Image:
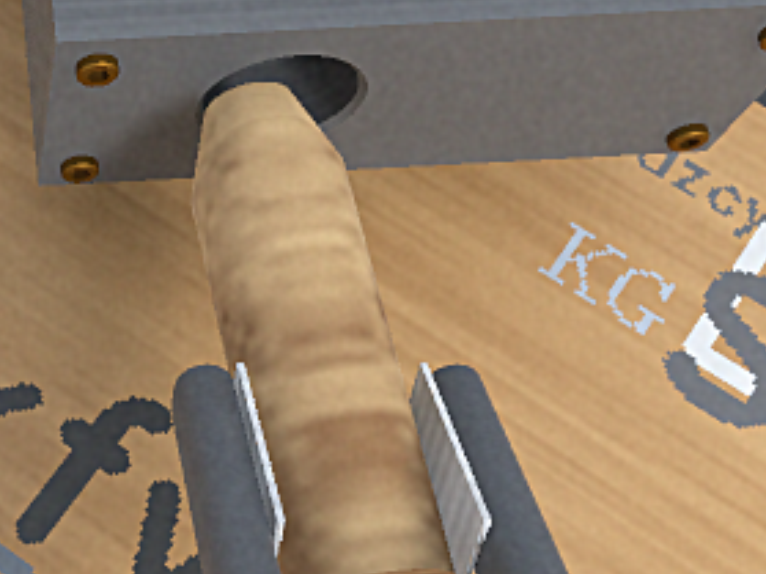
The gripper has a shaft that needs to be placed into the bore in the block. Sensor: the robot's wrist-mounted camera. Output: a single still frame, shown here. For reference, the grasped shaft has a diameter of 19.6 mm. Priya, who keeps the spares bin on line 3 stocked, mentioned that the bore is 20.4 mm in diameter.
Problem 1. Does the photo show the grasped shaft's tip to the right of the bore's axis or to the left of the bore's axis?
left
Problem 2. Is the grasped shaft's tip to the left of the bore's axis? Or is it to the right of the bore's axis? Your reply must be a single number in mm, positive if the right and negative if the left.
-4.2
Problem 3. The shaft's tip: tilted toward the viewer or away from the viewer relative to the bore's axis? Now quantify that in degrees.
away, 1.3°
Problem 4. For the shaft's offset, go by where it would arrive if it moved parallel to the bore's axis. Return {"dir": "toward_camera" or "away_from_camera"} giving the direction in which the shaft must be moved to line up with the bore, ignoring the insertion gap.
{"dir": "away_from_camera"}
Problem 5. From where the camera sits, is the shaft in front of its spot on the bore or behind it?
in front
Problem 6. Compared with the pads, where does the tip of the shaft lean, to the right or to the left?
left
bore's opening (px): (280, 103)
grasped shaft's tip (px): (247, 108)
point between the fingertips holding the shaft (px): (323, 395)
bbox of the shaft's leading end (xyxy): [203, 81, 292, 133]
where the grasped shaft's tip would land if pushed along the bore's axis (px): (246, 97)
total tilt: 4.9°
